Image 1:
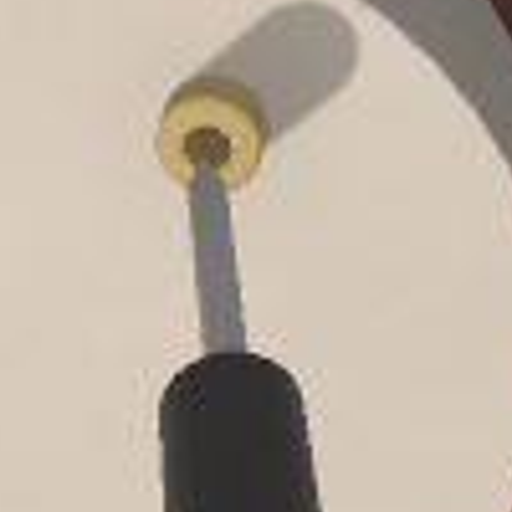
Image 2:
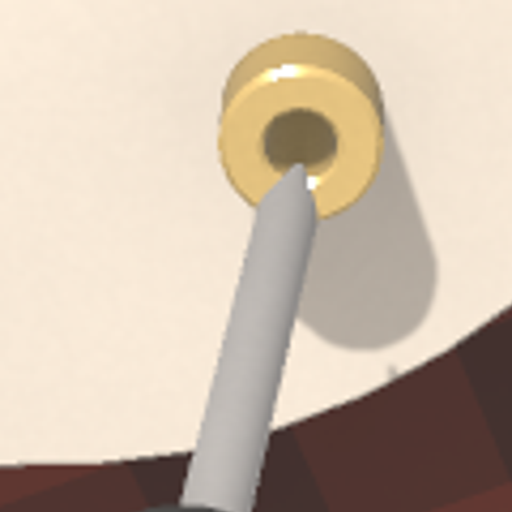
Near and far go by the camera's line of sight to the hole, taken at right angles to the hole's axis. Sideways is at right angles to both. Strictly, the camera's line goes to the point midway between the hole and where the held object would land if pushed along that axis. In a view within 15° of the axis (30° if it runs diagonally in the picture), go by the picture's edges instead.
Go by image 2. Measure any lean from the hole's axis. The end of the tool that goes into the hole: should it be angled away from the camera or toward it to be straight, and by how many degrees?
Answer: Away from the camera, 9°
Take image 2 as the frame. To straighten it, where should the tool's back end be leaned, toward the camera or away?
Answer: It should be leaned toward the camera.
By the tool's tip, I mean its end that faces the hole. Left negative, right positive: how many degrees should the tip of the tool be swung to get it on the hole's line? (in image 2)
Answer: -6°
